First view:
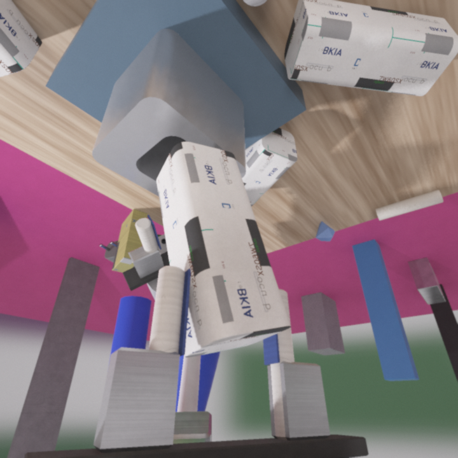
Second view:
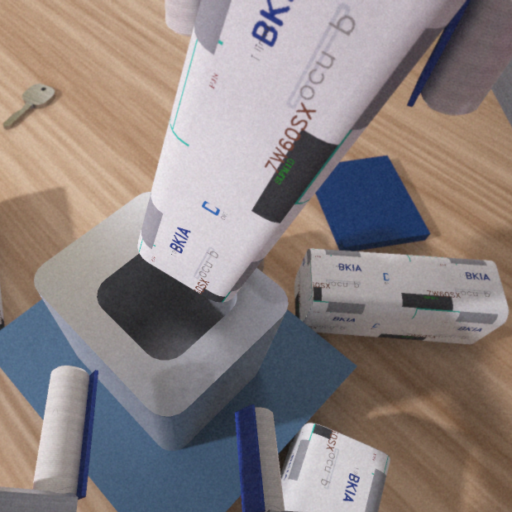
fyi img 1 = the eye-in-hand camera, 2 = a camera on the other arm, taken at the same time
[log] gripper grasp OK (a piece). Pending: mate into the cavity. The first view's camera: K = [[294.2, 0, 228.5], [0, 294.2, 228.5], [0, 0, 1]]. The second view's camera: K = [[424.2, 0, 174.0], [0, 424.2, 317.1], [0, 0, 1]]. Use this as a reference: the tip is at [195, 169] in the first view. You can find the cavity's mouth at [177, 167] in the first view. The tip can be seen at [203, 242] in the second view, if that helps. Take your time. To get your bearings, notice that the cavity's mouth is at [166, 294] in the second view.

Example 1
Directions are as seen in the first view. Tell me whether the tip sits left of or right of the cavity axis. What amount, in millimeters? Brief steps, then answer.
Tip at [195, 169], cavity at [177, 167]
Gap along the axis ≈ 12.4 mm
Pushed straight in, it lands at [196, 152]
Its miss has a component of 17.9 px right
Scale that way ≈ 1.79 px/mm
Offset = 17.9 / 1.79 = 10.0 mm
=> right, 10.0 mm

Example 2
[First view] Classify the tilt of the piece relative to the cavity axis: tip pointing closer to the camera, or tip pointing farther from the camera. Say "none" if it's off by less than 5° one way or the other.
none

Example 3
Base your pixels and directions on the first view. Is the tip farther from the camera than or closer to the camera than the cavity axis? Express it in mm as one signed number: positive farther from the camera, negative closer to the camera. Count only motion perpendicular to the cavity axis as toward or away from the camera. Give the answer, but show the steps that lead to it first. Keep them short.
The first view: tip at [195, 169], cavity at [177, 167]
The second view: tip at [203, 242], cavity at [166, 294]
Let g be the gap along the axis, d the offset away from the first view's camera, and s the offset to the right in the first view
s ≈ 10.0 mm
In the first view it looks -0.4 mm out along the axis: 0.74 g + 0.67 d - 0.03 s = -0.4
In the second view it looks 15.9 mm out along the axis: 0.5 g - 0.85 d - 0.2 s = 15.9
Solving: g = 12.4 mm, d = -13.8 mm
=> -13.8

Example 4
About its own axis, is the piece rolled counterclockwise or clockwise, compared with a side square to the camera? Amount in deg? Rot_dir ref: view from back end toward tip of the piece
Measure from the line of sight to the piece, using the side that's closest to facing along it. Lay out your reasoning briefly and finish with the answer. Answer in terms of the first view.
Across its tip, its midline runs from [164, 164] to [223, 175]
Square to the camera, that would run from [163, 177] to [227, 162]
So it's rolled about 34° clockwise
=> clockwise, 34°

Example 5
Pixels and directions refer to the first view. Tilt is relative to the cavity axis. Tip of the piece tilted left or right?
Left

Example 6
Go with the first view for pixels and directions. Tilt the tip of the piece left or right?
Right

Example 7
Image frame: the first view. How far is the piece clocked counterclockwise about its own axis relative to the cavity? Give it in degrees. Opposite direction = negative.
18

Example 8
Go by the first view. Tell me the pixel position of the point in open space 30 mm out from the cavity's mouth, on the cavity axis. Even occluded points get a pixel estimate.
[172, 210]

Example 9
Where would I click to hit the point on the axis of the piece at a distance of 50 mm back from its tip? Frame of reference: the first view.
[216, 255]

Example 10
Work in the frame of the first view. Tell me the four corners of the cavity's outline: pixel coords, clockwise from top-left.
[130, 165], [172, 130], [223, 169], [181, 196]

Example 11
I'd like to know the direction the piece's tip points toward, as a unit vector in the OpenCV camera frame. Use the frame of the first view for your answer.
[-0.24, -0.86, 0.46]

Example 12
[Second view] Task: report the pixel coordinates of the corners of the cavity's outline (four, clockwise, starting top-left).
[86, 293], [169, 230], [247, 295], [164, 370]

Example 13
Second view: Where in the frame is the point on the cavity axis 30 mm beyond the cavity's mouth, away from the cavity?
[162, 240]

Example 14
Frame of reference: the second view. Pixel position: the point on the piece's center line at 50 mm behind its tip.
[267, 115]

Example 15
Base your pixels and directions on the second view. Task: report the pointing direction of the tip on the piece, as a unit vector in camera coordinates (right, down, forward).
[-0.22, 0.40, 0.89]

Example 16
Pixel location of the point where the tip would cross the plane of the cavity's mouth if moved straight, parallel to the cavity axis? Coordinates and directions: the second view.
[201, 263]
